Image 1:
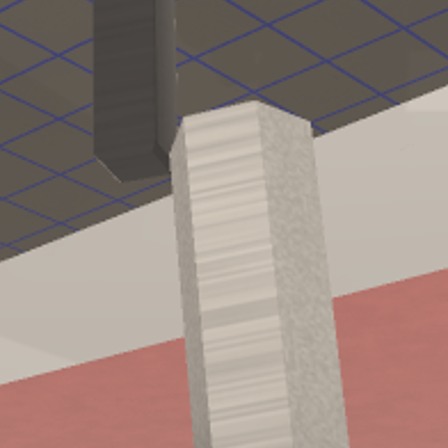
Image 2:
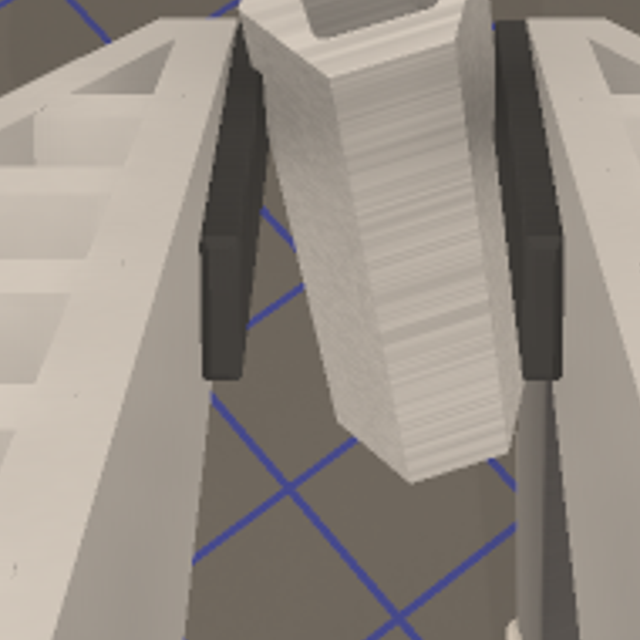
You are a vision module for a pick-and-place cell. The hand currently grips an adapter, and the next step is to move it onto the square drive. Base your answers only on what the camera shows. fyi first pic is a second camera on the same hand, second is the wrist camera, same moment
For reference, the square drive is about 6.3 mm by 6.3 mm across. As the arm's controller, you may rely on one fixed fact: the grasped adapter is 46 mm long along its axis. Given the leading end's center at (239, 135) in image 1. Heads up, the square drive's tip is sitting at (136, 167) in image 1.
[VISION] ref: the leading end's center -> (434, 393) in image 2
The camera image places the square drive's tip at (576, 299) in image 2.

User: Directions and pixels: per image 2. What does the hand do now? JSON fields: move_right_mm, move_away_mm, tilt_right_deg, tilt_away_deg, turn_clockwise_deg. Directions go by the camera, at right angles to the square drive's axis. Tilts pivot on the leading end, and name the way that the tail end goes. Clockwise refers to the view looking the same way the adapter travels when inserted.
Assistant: {"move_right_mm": 9.5, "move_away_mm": 7.5, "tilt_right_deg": 3, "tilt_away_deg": 1, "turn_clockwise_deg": -1}
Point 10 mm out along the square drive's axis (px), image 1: (137, 266)
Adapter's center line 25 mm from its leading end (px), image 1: (265, 399)
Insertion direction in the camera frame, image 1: [-0.04, -0.93, 0.36]
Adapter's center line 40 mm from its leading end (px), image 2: (373, 43)
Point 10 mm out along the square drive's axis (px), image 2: (578, 219)
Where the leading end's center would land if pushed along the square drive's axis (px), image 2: (434, 399)
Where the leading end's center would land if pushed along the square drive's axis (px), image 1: (238, 127)
